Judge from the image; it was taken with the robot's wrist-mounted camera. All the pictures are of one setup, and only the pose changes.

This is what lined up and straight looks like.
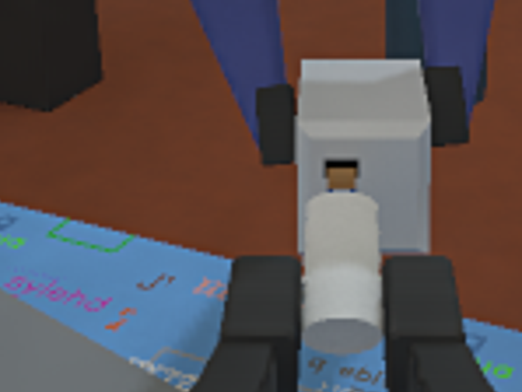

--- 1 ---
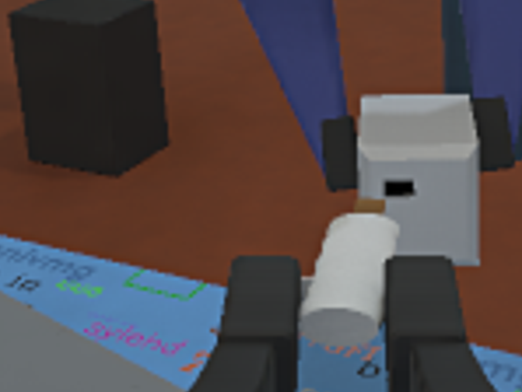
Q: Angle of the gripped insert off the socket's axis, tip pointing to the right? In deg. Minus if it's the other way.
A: 4

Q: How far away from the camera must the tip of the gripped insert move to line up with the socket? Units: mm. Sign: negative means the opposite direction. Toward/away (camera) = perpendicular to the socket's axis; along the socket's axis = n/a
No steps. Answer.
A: 6.2

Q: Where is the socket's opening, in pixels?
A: (398, 188)

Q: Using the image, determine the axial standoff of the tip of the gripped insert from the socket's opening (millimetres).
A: 24.2

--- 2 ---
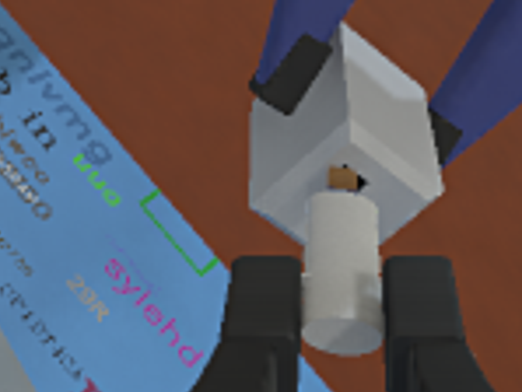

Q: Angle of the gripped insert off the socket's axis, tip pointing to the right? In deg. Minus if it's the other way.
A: 2

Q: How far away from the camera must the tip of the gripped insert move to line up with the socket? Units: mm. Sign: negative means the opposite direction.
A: 1.7

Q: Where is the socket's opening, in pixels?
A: (349, 179)

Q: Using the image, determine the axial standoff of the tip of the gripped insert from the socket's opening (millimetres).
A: 0.5

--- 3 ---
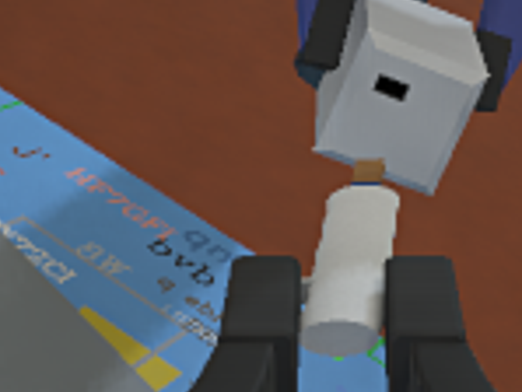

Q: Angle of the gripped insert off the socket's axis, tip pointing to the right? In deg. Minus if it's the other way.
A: 6

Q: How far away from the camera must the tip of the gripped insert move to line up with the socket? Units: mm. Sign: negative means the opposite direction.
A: -8.7

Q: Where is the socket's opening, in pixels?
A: (391, 88)

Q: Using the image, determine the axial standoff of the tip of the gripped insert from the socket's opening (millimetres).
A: 11.1

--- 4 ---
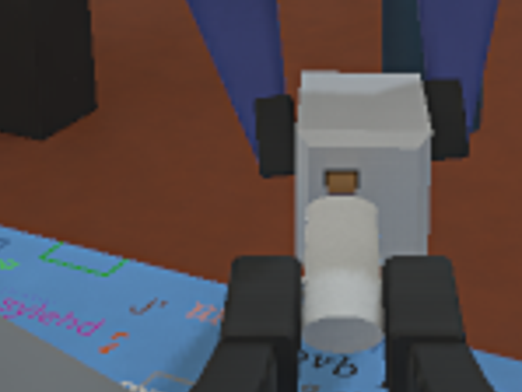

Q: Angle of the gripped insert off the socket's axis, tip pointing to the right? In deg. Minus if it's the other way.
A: 0

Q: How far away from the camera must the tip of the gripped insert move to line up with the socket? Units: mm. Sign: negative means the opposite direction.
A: 0.0

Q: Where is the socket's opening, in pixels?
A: (341, 178)

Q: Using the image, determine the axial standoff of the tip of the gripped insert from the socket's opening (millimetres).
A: 0.2
